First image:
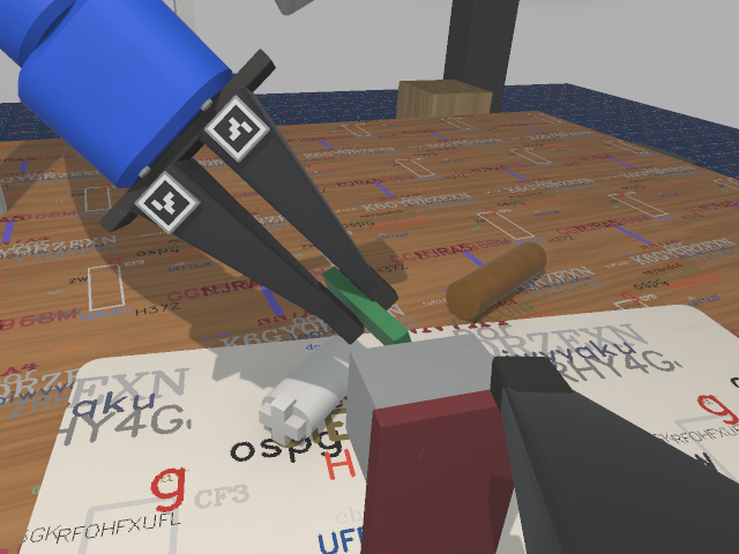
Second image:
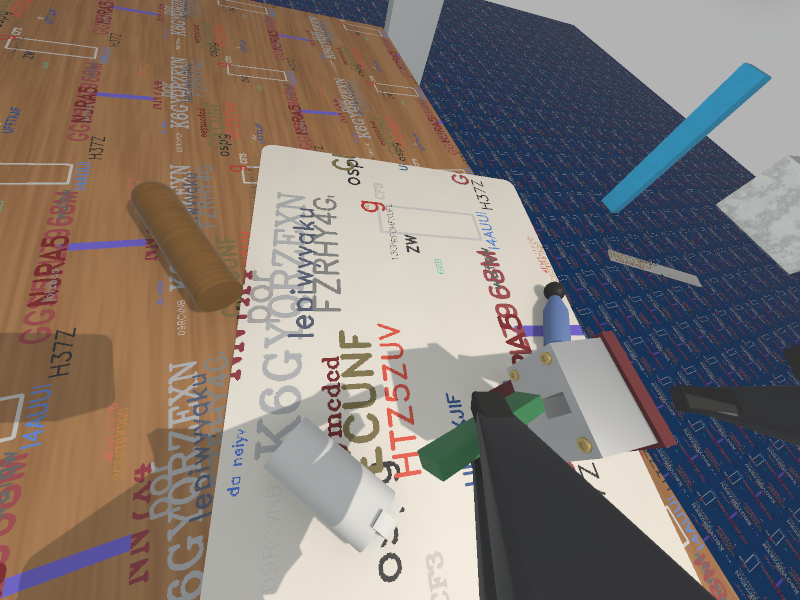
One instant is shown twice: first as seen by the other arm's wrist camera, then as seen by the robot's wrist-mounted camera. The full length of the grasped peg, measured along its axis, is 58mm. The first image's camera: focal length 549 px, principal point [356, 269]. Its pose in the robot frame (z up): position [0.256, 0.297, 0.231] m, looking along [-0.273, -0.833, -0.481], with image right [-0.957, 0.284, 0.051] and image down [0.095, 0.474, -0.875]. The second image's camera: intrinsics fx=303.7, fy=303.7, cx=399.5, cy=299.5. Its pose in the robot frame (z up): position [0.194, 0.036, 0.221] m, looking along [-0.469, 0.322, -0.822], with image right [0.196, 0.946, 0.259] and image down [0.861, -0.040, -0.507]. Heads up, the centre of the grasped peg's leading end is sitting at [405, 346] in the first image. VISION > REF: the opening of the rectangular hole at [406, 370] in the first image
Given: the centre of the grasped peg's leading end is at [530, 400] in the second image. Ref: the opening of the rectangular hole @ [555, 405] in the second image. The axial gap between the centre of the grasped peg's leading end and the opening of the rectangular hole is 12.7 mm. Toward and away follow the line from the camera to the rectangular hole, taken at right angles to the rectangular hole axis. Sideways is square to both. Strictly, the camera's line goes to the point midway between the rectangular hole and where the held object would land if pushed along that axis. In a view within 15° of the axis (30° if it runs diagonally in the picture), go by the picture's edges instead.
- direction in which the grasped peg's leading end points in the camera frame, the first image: [0.54, 0.45, -0.71]
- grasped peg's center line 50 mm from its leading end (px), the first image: [340, 287]

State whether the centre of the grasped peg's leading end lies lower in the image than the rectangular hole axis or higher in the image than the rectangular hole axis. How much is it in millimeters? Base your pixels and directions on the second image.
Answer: higher, 4.3 mm

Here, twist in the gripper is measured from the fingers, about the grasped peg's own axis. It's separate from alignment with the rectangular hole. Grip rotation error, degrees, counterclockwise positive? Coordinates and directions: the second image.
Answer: +22°

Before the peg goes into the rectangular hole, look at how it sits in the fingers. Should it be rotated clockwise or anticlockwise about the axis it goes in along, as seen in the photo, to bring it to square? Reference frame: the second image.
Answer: It should be rotated clockwise.
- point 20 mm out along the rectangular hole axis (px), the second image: [519, 412]

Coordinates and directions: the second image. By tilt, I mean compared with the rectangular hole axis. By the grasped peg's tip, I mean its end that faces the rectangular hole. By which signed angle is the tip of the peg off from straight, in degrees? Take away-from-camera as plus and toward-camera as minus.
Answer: +3°

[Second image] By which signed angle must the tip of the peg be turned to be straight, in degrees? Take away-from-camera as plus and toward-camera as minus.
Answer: -3°
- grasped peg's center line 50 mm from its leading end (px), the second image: [445, 455]
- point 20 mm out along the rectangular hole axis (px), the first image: [389, 339]

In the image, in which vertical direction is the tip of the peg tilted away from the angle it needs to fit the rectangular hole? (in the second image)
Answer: Up

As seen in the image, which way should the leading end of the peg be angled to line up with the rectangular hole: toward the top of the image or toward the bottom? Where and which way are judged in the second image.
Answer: bottom
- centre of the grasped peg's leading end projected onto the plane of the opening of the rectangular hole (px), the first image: [417, 366]
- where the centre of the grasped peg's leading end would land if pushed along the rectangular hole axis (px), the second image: [552, 396]

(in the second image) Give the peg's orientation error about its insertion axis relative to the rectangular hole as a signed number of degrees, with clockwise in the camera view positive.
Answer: 23°

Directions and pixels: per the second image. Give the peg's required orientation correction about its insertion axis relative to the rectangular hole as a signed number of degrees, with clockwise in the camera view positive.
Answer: -23°

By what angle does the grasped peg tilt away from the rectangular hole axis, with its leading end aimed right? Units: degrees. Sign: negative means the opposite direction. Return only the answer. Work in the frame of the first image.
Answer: 13

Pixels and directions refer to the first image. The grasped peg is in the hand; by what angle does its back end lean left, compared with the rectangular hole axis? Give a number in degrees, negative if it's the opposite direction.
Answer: 13
